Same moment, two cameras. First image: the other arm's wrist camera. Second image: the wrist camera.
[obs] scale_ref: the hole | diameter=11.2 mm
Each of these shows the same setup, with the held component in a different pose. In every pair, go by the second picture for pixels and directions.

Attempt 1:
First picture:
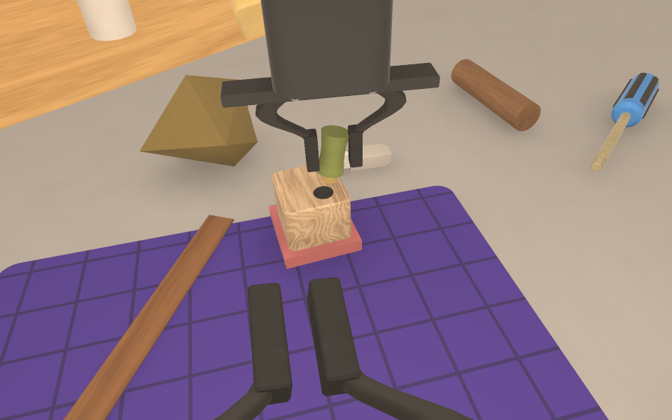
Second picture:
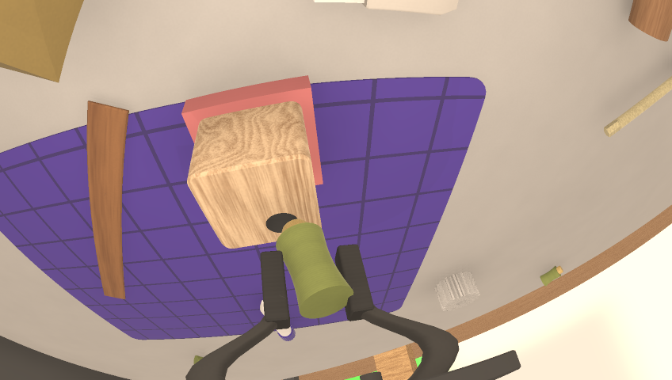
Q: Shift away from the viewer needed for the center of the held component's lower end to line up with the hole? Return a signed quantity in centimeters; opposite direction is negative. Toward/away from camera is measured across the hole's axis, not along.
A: 0.37
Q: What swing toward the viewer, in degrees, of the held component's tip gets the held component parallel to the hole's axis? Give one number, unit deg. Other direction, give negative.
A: 7
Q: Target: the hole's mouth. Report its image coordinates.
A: (282, 223)
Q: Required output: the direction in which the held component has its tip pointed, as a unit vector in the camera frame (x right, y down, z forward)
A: [-0.38, -0.63, 0.68]

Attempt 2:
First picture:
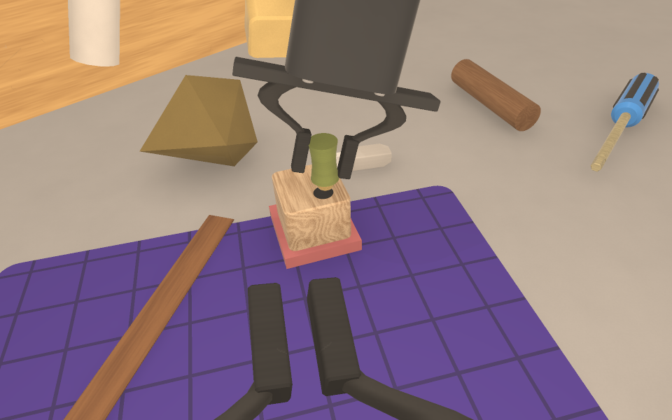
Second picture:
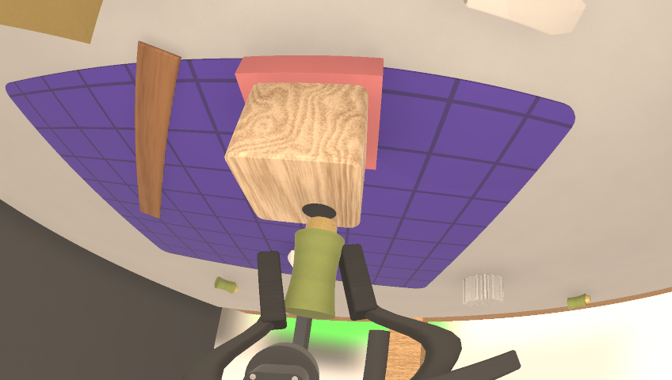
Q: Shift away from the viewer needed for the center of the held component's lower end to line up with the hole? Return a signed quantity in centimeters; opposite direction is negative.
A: 0.08
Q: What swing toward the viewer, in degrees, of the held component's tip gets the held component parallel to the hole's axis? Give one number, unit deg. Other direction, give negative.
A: 0
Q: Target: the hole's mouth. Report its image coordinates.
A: (319, 211)
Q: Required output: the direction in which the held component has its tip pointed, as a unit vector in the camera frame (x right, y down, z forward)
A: [0.12, -0.87, 0.49]

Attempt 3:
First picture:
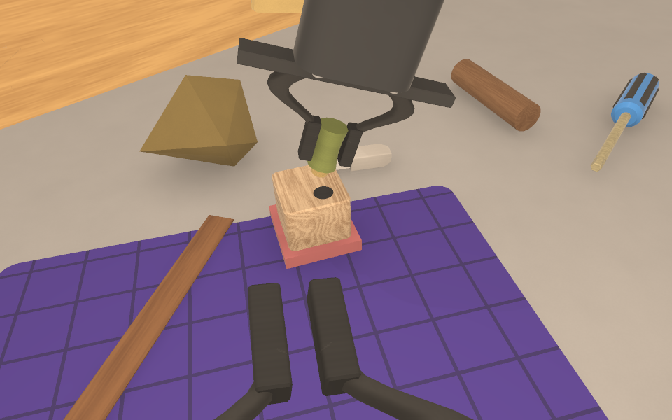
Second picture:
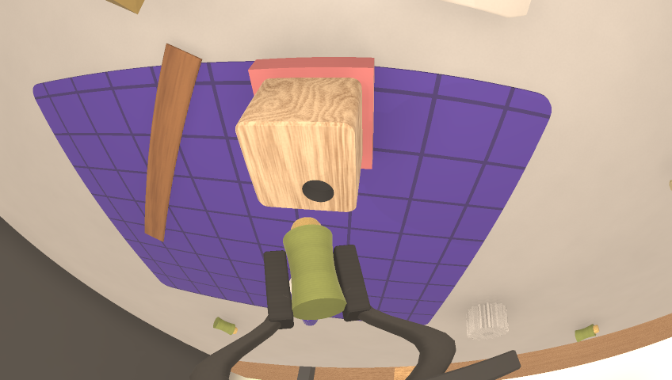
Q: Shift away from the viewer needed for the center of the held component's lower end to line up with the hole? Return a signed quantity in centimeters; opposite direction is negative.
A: -0.09
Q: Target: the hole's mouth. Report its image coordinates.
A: (317, 191)
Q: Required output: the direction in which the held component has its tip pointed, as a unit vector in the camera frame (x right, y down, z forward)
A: [-0.18, -0.75, 0.64]

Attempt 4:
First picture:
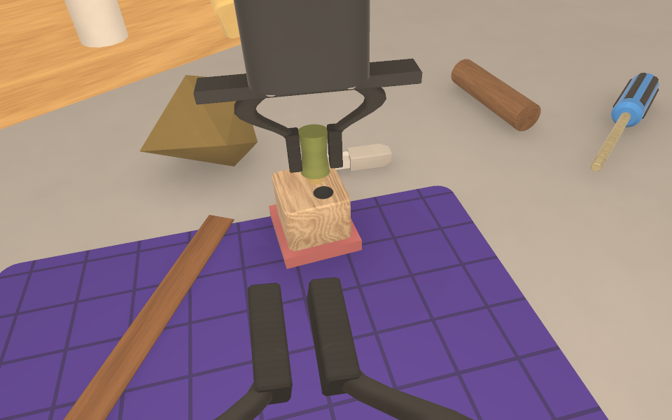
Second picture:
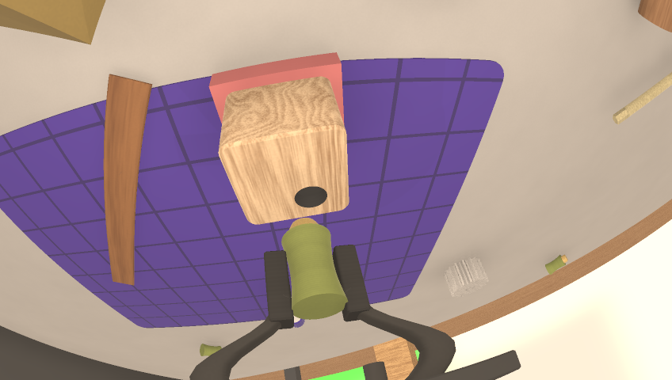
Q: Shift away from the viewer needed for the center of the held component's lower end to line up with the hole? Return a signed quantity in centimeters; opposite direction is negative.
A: -0.12
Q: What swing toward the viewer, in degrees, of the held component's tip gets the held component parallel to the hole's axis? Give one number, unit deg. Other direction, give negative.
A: 5
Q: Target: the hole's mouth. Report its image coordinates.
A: (311, 197)
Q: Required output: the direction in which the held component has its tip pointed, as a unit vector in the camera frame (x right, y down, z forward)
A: [-0.21, -0.70, 0.68]

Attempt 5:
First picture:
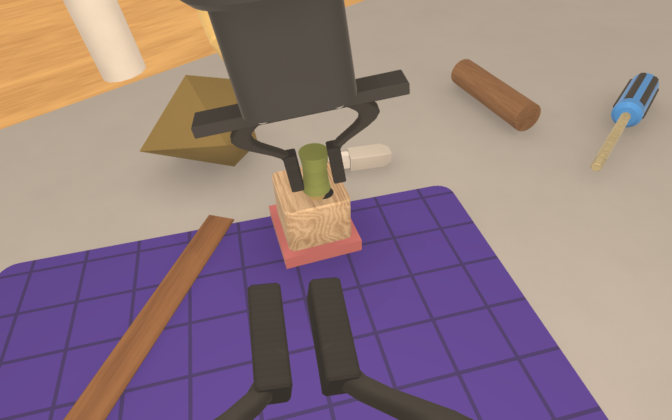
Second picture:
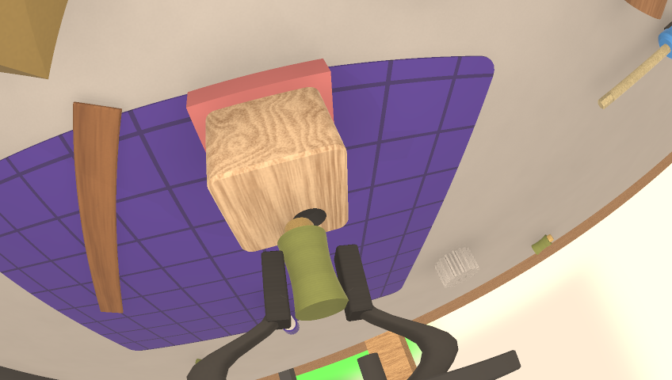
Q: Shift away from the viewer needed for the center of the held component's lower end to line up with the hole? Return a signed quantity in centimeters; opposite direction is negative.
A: -0.12
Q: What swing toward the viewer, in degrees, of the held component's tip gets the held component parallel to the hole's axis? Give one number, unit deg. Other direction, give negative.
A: 0
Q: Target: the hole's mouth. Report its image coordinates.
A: (309, 219)
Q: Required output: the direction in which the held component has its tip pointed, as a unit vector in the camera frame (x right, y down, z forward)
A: [-0.30, -0.76, 0.57]
